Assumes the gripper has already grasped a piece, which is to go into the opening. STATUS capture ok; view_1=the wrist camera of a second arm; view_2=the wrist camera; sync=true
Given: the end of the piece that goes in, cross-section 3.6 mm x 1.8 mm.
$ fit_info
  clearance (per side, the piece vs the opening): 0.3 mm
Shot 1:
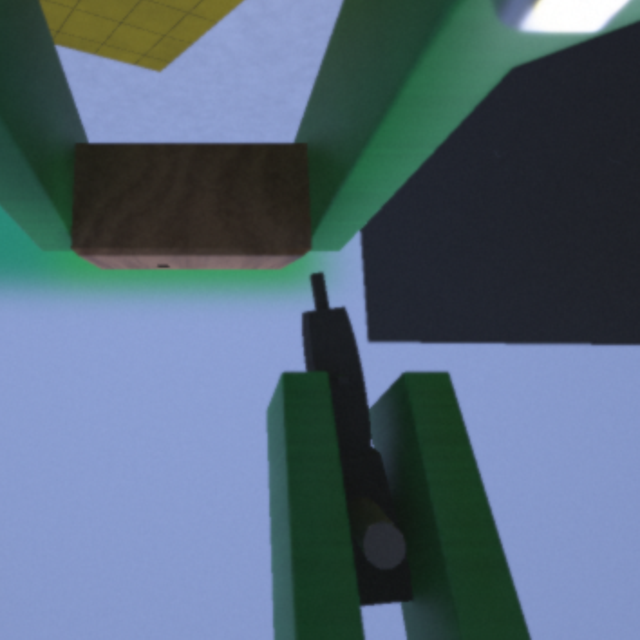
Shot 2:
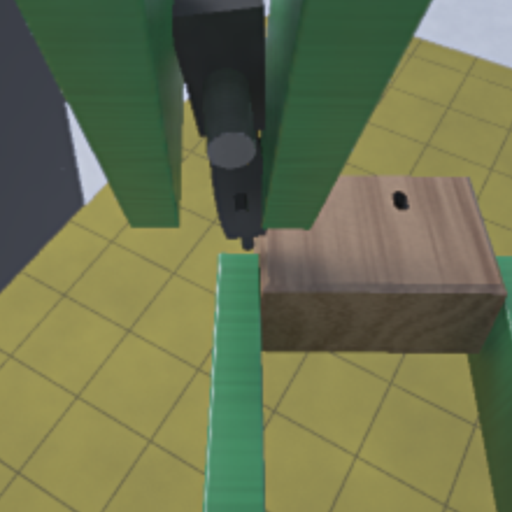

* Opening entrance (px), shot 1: [163, 266]
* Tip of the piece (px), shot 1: [316, 273]
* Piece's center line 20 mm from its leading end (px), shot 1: [340, 417]
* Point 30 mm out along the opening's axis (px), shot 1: [161, 462]
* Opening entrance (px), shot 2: [400, 200]
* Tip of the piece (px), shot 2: [247, 241]
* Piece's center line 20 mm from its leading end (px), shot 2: [233, 136]
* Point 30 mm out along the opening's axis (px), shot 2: [445, 29]
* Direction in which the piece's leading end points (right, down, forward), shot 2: [0.11, 0.68, 0.72]
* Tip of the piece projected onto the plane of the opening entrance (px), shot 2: [247, 250]
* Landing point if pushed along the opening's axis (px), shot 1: [315, 259]
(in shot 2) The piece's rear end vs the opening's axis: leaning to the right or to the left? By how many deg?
Left, 6 deg
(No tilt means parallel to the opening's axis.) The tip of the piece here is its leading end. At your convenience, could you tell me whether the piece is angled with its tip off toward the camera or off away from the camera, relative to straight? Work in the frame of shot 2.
Away
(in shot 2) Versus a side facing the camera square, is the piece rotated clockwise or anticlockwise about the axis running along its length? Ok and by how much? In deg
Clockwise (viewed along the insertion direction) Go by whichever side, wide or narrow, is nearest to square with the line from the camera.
Hard to tell from this view: probably between 26 deg clockwise and 6 deg anticlockwise. A closer look or another angle would help.
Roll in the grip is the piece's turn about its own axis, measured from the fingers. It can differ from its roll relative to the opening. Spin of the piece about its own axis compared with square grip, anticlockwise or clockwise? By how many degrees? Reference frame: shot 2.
Unclear from this view: somewhere between 13 deg clockwise and 19 deg anticlockwise. I'd look again from closer, or from another side.
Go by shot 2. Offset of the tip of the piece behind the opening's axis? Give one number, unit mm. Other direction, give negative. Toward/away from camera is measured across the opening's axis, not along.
-14.4
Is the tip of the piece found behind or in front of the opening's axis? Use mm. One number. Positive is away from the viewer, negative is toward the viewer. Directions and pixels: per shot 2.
-14.4
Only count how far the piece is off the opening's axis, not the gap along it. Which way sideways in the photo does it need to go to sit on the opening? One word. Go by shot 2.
right
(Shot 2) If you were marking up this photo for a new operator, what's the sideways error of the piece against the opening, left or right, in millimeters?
Left, 20.3 mm
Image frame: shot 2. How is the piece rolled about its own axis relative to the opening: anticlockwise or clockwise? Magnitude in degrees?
Unclear from this view: somewhere between 18 deg clockwise and 14 deg anticlockwise. I'd look again from closer, or from another side.
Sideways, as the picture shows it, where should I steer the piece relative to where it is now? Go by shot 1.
Further left
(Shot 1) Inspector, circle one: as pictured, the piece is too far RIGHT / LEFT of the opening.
Right
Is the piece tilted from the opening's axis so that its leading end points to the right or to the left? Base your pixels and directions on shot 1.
Left
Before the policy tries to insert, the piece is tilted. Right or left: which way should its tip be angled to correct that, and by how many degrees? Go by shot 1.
Right, 7 degrees
